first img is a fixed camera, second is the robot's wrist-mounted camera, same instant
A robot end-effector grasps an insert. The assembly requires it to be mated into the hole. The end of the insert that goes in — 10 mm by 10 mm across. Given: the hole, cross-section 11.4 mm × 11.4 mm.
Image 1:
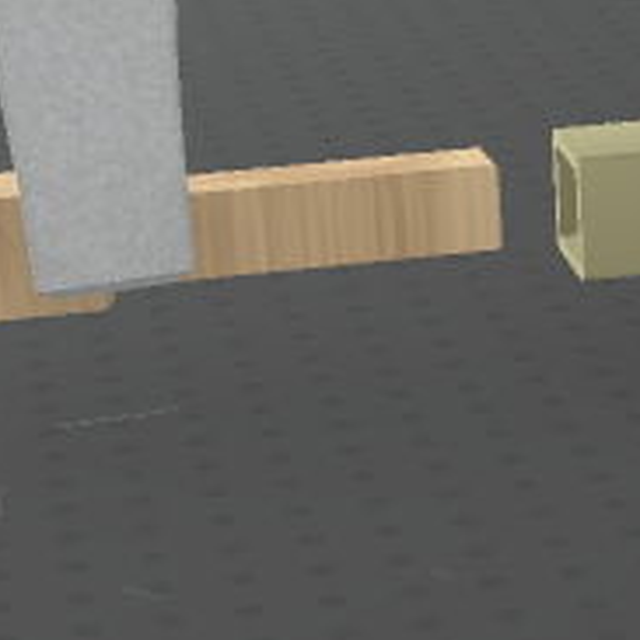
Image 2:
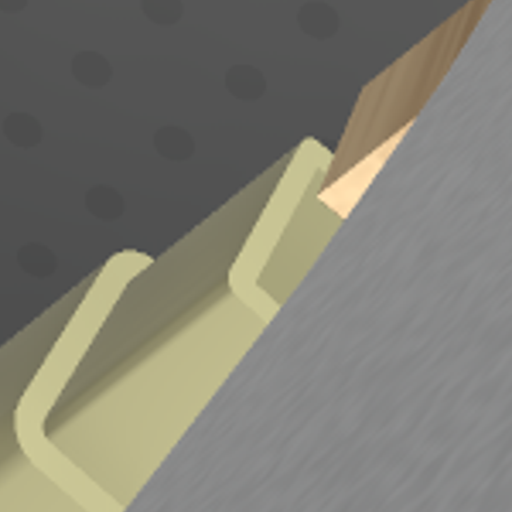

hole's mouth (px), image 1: x=567, y=204
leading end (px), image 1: x=493, y=197
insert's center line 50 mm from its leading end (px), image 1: x=60, y=239
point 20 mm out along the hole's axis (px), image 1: x=399, y=220
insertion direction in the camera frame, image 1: [0.99, -0.09, 0.13]
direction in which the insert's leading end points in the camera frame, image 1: [0.99, -0.09, 0.13]
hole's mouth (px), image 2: x=351, y=281
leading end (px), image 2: x=395, y=194
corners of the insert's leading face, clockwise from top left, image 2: x=361, y=101, x=466, y=190, x=430, y=292, x=319, y=200
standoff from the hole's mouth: 9.4 mm
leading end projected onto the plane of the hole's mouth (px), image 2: x=295, y=273
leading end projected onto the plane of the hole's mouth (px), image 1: x=573, y=189

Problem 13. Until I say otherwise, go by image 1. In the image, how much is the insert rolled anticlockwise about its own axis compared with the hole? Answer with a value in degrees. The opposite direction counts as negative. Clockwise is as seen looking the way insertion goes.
4

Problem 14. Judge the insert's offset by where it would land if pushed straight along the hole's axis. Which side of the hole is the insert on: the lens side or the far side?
the lens side

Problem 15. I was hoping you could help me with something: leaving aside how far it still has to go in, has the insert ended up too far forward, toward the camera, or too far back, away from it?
forward

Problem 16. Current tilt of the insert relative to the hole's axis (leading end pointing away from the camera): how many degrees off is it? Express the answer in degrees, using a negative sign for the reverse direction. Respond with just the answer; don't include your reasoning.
0

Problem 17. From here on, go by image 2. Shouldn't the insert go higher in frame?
No

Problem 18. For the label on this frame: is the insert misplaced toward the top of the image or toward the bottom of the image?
Top
